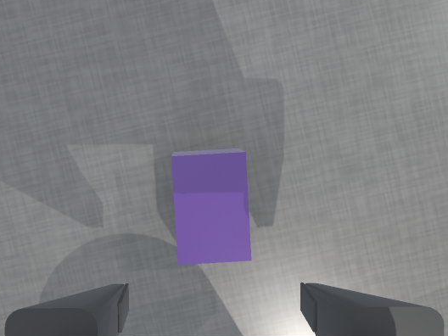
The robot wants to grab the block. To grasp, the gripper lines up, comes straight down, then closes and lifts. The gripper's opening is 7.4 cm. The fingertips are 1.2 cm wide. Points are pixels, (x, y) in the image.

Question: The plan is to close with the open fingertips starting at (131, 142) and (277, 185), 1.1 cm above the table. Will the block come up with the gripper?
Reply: Yes.
